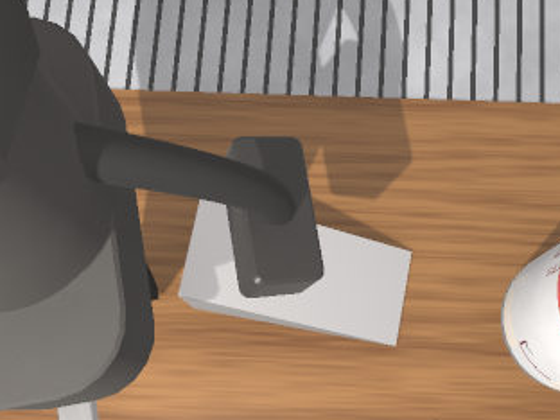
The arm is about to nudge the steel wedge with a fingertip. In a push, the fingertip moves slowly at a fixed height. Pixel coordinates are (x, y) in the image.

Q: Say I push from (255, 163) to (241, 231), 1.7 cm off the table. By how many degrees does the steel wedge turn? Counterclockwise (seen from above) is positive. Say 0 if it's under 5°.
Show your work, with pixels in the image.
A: In the image, it goes mostly down.
The center of mass is at (273, 269).
The push's line passes left of the center of mass.
Pushing down, left of the center of mass, turns it counterclockwise.
Answer: 14
